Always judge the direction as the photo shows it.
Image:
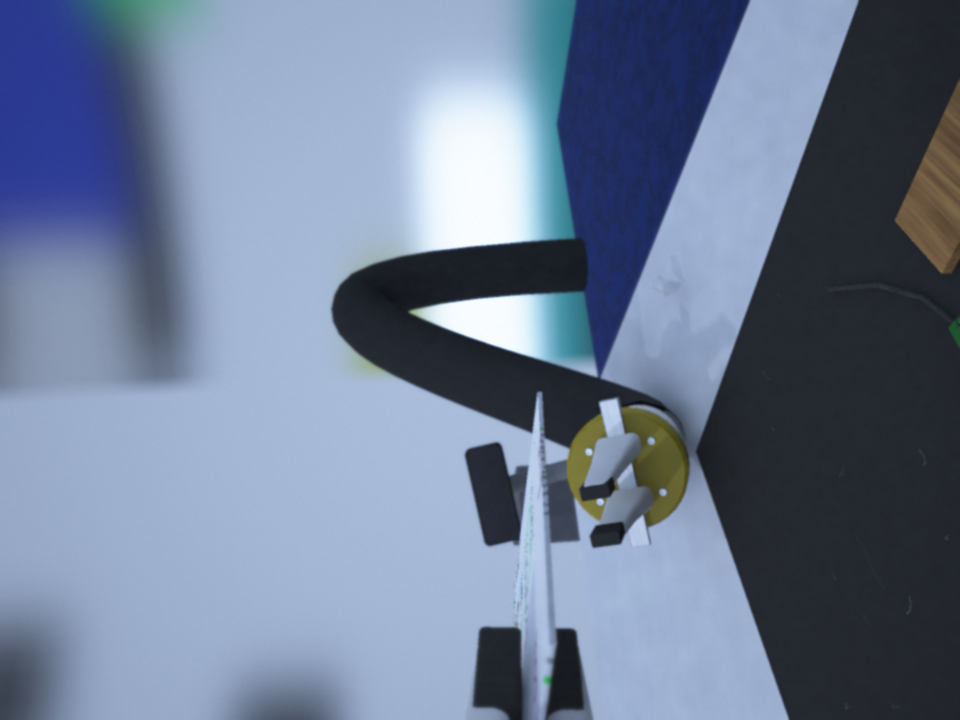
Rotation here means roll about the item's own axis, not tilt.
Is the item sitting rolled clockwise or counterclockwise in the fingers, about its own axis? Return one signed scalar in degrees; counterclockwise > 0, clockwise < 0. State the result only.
-6
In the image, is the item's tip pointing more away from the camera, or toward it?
away
